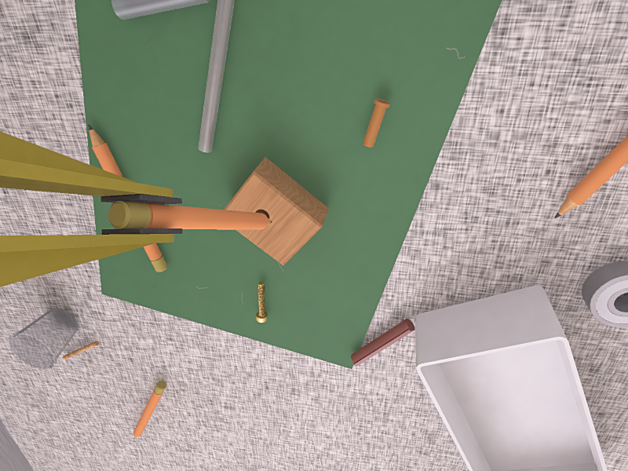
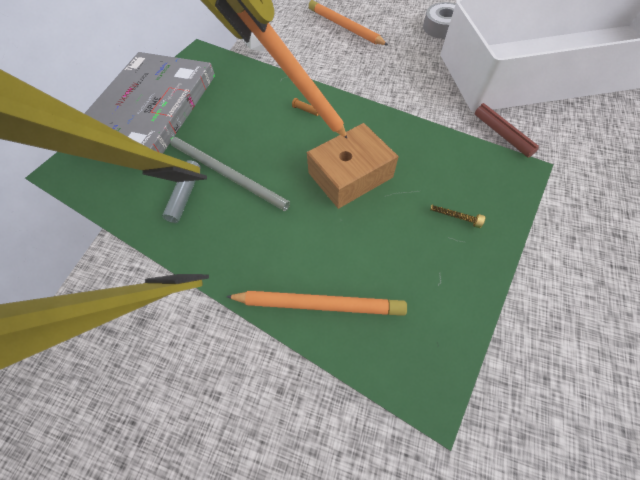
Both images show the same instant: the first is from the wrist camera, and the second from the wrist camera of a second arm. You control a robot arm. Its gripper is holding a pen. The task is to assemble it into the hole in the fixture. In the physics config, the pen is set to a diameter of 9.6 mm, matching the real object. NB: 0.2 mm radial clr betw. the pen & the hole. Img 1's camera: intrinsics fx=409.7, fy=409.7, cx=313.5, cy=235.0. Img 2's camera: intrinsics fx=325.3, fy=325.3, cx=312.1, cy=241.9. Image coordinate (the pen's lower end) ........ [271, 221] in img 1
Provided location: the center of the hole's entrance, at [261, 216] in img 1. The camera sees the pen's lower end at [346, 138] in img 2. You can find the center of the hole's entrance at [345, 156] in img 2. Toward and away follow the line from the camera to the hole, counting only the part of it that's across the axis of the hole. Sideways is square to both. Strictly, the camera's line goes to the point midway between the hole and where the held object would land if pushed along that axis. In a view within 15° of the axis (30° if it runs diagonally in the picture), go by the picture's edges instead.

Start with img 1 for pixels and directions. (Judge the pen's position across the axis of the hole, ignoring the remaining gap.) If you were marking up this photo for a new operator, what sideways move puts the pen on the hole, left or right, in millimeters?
Left, 6.8 mm

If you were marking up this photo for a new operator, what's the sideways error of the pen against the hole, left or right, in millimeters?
Right, 6.8 mm

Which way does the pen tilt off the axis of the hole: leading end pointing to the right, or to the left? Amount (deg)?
Right, 24°

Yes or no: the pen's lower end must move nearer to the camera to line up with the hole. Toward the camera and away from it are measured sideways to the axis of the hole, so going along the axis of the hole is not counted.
No

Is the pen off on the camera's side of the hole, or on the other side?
the camera's side

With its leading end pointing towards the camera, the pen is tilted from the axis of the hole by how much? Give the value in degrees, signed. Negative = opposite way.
-21

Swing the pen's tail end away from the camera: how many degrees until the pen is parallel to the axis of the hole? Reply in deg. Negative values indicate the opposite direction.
21
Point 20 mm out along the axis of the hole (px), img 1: [252, 232]
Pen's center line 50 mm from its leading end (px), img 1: [226, 219]
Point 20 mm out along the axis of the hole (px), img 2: [346, 136]
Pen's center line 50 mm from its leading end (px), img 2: [308, 89]
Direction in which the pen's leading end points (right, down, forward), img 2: [0.55, 0.37, 0.75]
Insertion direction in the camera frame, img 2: [0.05, 0.47, 0.88]
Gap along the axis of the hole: 9.3 mm
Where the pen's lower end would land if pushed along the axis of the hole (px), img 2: [346, 147]
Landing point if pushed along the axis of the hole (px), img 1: [275, 214]
